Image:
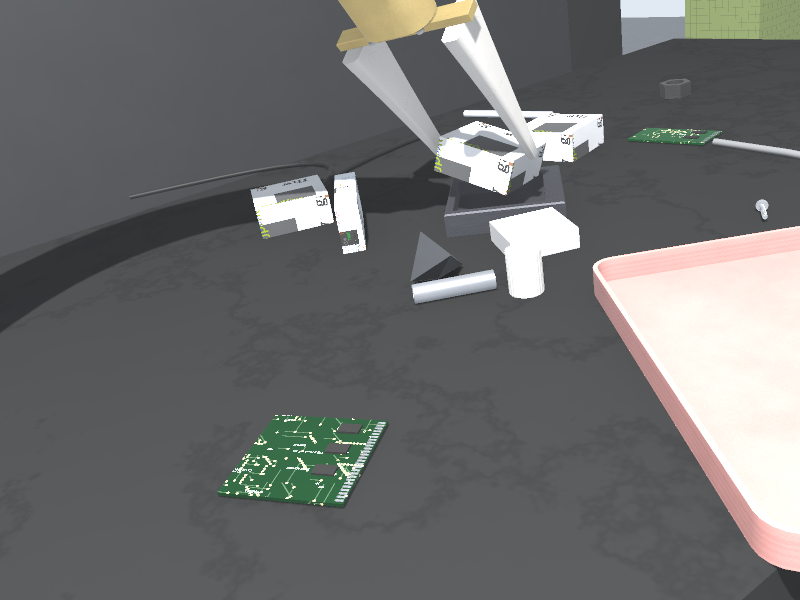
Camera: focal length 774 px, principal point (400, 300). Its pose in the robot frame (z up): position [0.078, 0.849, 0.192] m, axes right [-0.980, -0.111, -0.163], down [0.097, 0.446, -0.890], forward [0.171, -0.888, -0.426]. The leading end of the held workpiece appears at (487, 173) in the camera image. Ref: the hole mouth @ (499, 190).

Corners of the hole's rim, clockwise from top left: (458, 182), (542, 172), (545, 200), (452, 211)
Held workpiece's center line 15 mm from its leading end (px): (491, 152)
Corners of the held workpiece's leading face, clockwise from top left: (433, 170), (470, 152), (538, 175), (506, 195)
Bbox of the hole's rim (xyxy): [452, 172, 545, 211]
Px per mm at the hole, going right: 1.4
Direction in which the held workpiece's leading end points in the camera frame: [-0.14, 0.86, 0.50]
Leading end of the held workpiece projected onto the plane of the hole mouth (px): (489, 191)
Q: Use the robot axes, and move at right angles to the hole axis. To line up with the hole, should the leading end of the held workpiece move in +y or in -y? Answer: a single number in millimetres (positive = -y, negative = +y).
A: -2.1
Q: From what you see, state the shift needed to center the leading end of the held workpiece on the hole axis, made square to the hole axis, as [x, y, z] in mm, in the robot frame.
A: [-7.1, 2.1, 0.0]
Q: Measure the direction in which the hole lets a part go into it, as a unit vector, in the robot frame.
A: [0.00, 0.00, -1.00]
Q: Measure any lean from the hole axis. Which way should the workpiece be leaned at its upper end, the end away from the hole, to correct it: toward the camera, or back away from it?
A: Back away from it
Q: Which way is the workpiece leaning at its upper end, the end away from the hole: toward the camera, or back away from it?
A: Toward the camera
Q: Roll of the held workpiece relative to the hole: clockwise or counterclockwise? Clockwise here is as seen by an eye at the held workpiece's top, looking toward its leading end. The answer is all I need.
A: Clockwise
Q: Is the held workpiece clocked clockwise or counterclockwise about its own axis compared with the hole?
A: Clockwise
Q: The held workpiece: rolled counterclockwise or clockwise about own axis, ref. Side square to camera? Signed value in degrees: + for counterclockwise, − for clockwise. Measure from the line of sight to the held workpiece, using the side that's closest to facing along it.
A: -22
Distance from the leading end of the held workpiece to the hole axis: 7.4 mm
